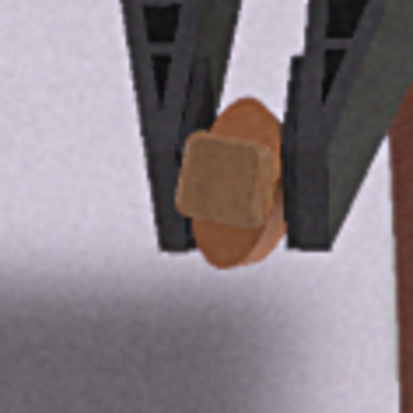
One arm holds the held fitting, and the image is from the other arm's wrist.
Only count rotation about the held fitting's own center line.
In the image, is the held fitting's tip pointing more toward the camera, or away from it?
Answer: Toward
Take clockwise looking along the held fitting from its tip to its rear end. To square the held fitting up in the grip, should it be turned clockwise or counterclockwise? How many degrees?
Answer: Counterclockwise, 11 deg
